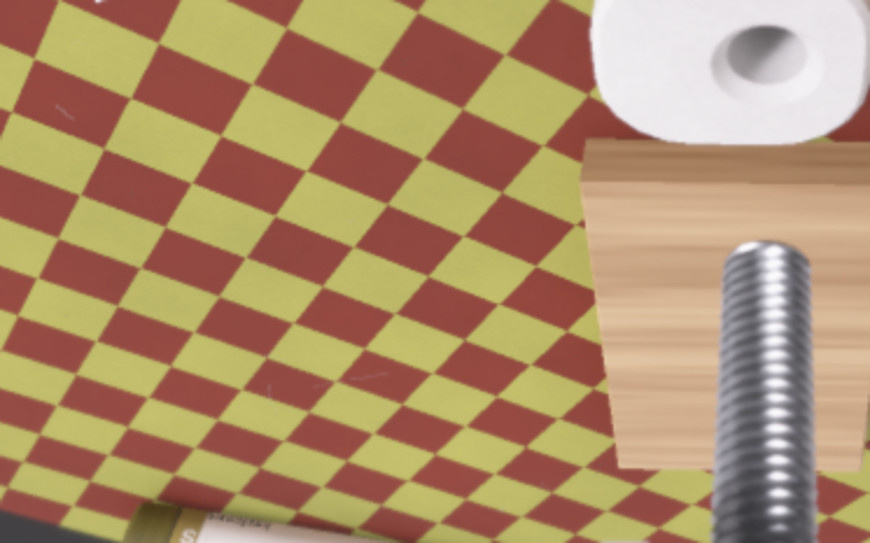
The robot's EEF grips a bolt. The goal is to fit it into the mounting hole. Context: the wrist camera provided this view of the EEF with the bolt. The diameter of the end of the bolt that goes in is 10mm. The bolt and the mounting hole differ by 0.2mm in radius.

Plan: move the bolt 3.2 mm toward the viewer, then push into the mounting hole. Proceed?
Yes. It's already straight, so go ahead.

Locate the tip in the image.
[766, 265]

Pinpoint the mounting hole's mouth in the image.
[767, 66]

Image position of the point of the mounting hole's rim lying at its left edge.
[726, 66]

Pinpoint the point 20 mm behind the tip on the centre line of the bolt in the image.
[765, 432]

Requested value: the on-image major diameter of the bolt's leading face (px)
86 px

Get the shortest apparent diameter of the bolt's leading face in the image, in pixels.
53 px

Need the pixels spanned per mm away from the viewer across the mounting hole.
5.8

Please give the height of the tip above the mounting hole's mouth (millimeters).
28.7 mm

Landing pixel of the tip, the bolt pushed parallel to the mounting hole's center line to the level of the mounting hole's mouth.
[768, 84]

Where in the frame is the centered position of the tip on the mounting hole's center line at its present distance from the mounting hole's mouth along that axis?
[765, 247]
